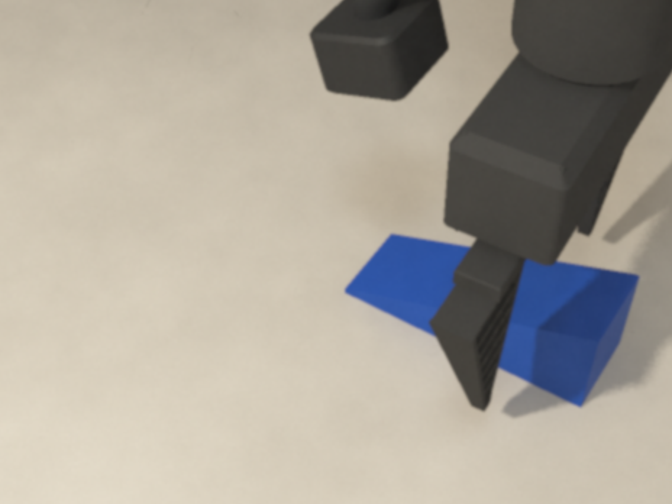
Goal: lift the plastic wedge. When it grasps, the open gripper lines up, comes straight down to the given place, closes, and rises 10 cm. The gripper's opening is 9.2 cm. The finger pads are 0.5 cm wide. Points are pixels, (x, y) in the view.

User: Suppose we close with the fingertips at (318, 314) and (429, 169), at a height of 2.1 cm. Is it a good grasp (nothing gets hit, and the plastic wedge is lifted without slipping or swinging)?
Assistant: No.
